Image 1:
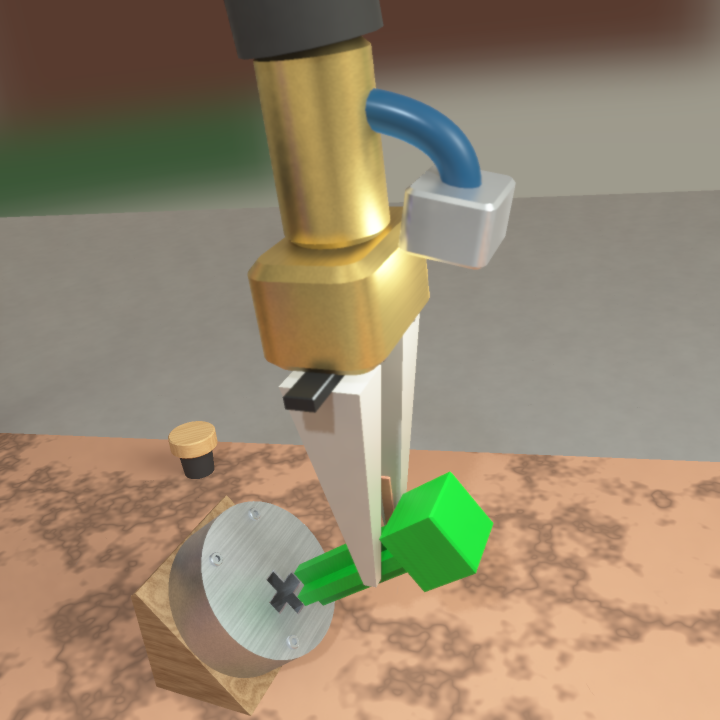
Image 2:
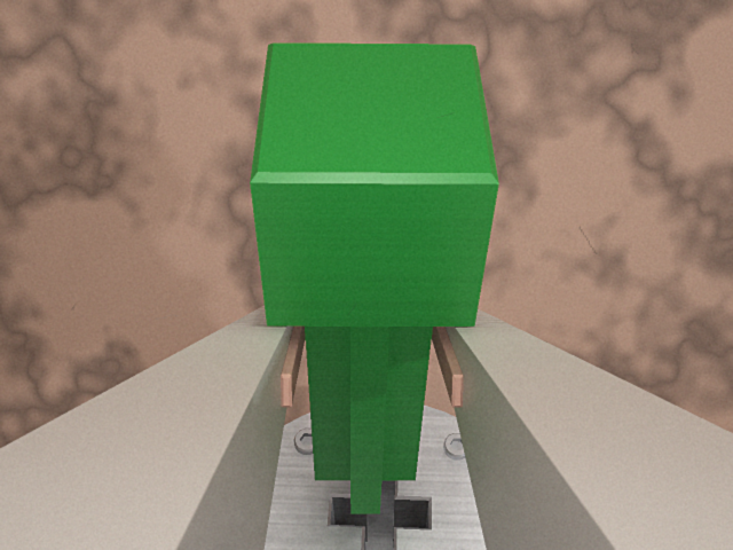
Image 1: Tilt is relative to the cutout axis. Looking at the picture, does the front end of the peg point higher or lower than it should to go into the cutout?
higher
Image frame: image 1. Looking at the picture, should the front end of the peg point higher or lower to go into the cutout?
lower
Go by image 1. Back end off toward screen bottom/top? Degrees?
Toward screen bottom, 4°
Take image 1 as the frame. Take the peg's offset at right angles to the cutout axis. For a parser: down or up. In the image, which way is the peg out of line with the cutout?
down
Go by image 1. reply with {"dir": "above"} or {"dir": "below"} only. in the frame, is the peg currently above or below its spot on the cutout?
{"dir": "below"}
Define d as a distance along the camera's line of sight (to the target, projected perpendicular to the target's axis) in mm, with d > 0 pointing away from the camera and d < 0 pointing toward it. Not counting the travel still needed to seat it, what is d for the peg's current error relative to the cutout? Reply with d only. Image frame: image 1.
5.2
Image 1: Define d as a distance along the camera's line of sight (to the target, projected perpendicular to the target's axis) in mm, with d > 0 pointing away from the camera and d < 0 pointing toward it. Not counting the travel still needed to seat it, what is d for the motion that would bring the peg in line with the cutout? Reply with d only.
-5.2
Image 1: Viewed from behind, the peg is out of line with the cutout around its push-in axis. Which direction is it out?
Counterclockwise
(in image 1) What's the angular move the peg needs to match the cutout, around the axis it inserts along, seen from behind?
3 degrees clockwise
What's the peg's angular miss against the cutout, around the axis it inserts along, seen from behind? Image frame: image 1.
3 degrees counterclockwise
